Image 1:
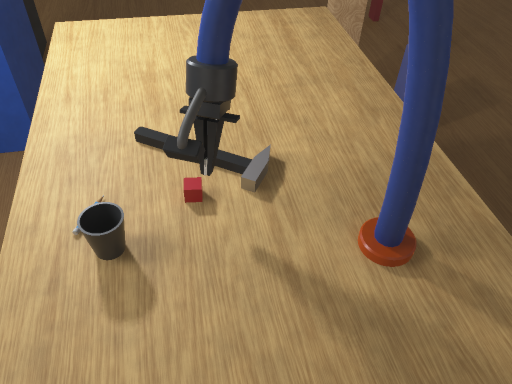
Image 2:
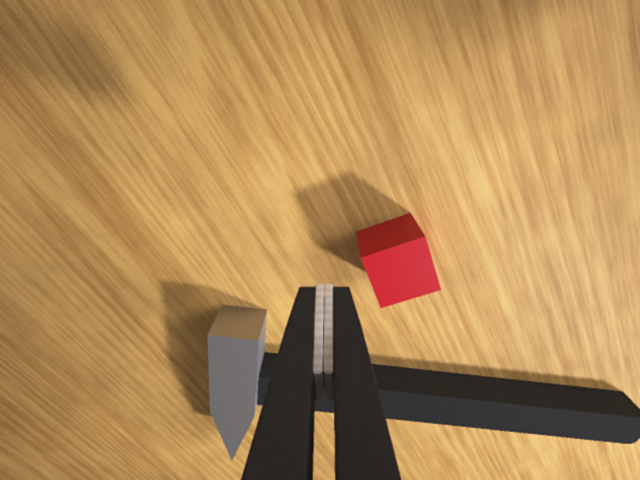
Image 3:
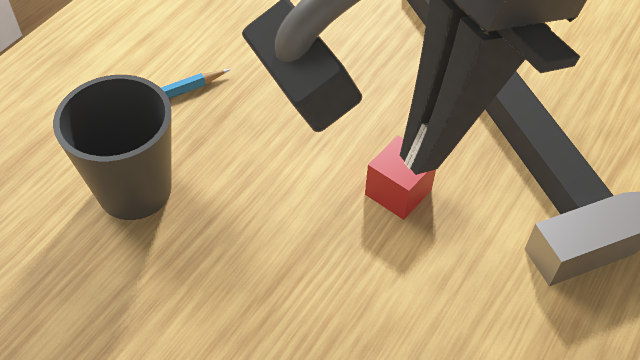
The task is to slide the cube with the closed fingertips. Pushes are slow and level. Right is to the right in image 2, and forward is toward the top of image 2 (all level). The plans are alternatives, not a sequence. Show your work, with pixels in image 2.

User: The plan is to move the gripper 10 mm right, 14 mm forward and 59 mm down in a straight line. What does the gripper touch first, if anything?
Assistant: Path of the gripper's tip: [324, 299] to [348, 200]
Height above the table: 82 mm to 23 mm
Nothing is in the way.
Answer: Nothing

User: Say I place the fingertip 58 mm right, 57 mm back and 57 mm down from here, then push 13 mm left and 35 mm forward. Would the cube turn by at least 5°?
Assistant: Center of mass: [396, 258]
Path: [433, 328] to [417, 272]
Looking along the push, its line passes 8 mm right of the center of mass.
Pushing on the right turns it counterclockwise.
Answer: Yes.
